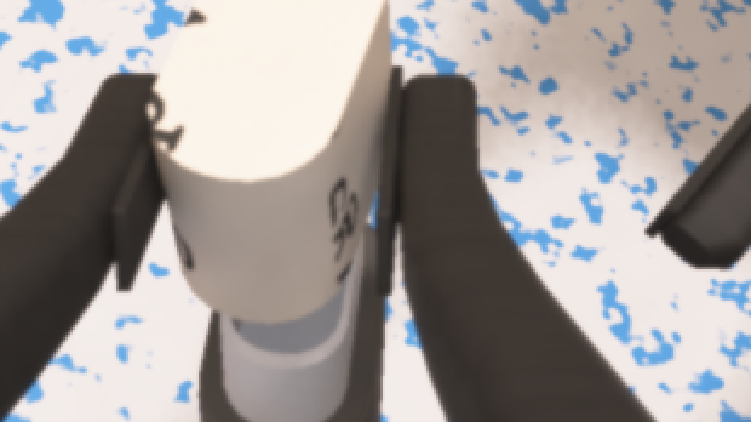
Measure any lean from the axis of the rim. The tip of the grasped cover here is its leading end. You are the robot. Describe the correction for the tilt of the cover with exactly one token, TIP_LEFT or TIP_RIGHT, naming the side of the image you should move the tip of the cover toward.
TIP_LEFT
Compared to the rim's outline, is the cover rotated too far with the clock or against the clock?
with
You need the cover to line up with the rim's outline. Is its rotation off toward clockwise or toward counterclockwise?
It's off toward clockwise.
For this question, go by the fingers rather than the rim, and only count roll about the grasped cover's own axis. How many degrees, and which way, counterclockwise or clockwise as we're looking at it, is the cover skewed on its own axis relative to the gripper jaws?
14 degrees clockwise
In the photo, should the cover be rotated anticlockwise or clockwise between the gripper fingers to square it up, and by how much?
It should be rotated 14° anticlockwise between the fingers.
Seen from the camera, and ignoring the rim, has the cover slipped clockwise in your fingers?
Yes
